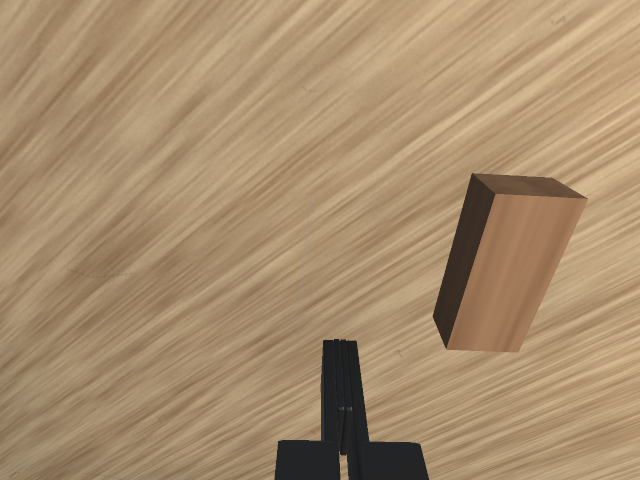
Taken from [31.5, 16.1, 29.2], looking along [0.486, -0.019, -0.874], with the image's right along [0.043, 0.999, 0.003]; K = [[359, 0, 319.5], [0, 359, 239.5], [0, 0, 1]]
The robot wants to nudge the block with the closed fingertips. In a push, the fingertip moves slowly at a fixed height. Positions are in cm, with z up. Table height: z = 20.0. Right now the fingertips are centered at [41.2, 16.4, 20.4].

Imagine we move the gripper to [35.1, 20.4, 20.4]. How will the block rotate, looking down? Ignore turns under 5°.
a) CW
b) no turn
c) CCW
a
